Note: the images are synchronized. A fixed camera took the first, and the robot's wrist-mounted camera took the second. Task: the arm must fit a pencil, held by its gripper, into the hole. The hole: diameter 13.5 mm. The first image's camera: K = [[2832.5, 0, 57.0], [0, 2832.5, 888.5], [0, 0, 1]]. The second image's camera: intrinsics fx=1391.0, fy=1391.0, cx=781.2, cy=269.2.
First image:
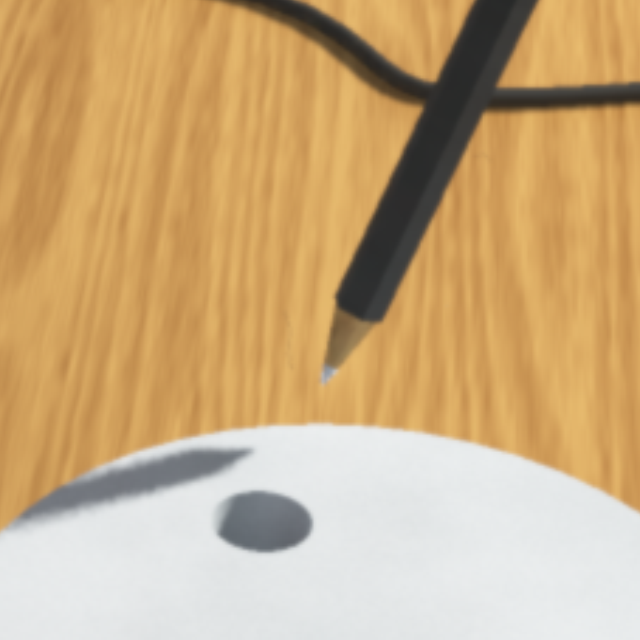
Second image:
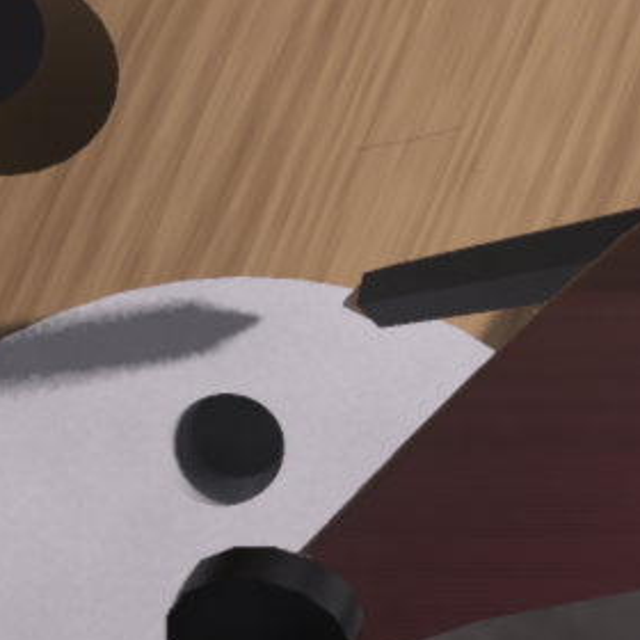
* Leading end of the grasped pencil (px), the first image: (322, 382)
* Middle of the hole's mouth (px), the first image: (261, 521)
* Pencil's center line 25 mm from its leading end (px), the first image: (402, 216)
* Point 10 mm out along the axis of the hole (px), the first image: (267, 458)
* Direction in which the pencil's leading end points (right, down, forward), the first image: [-0.36, 0.77, 0.53]
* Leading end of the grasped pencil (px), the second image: (345, 304)
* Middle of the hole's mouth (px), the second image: (225, 449)
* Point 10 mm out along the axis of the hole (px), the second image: (219, 456)
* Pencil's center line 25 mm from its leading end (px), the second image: (442, 285)
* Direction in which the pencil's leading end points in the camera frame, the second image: [-0.64, 0.10, 0.76]
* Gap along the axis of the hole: 8 mm
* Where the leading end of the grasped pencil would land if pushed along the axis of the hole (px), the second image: (344, 305)
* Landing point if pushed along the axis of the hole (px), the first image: (317, 433)
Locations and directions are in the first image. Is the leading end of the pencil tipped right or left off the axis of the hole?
Left
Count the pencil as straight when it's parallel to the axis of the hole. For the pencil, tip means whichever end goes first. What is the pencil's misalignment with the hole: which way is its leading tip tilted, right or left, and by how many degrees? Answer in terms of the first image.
Left, 19 degrees
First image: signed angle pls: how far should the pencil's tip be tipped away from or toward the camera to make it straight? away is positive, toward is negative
+12°
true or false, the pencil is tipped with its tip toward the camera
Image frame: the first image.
true
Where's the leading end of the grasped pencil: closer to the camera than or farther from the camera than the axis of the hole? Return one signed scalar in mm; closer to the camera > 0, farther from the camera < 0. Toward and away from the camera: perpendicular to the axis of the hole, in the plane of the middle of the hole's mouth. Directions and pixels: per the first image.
-21
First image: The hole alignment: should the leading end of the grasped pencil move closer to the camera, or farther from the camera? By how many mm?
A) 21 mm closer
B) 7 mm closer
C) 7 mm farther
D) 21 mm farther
A
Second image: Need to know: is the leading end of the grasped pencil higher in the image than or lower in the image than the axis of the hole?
Higher
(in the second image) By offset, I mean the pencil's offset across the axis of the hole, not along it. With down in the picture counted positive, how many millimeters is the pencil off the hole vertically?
-17 mm
